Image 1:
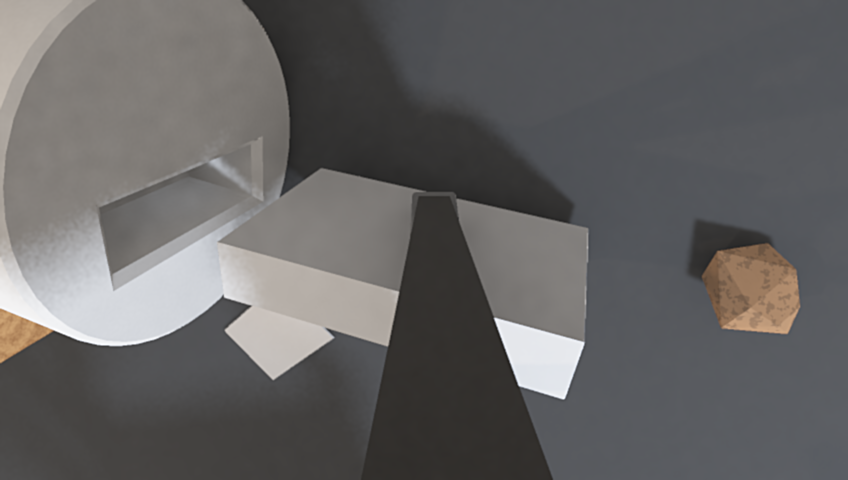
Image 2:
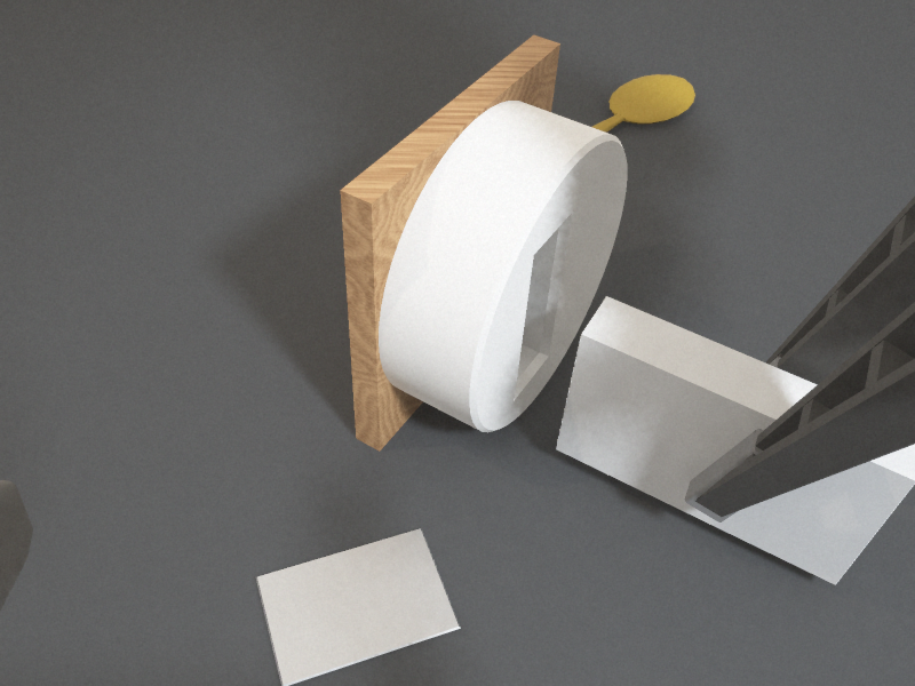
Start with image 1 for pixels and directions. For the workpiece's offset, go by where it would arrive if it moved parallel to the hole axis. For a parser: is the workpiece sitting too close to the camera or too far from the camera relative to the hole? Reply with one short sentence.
It is too far from the camera.
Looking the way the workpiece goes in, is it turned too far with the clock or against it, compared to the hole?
Against it
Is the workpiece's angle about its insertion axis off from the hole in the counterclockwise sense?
Yes.
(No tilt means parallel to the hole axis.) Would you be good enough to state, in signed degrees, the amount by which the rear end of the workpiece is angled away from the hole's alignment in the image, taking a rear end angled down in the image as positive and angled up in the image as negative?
-3°
